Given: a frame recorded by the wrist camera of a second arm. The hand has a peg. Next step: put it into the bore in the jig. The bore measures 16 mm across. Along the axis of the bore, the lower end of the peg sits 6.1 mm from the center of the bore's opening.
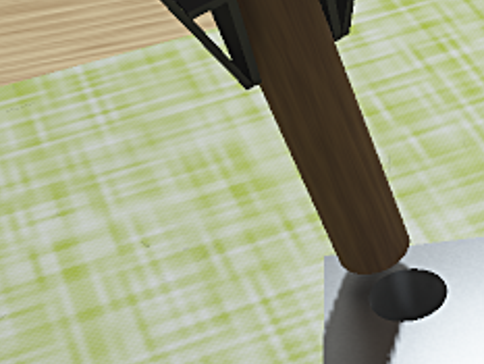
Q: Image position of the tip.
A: [374, 247]

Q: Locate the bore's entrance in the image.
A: [408, 294]

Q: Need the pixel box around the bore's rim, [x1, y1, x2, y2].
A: [369, 268, 447, 321]

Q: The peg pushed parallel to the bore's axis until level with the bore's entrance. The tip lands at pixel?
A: [379, 270]

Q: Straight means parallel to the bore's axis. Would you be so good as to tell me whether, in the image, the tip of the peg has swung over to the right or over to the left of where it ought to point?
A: It has swung 7.4° over to the right.

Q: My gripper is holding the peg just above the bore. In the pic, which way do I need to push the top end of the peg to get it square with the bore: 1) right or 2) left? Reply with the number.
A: 1

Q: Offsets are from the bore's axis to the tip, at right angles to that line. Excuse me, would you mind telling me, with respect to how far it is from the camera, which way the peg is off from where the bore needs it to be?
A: Too far from the camera

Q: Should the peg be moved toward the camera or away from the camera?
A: toward the camera

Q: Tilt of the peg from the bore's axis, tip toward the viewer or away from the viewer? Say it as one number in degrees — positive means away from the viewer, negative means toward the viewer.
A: 2.5

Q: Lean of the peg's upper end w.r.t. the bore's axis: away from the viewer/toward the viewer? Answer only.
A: toward
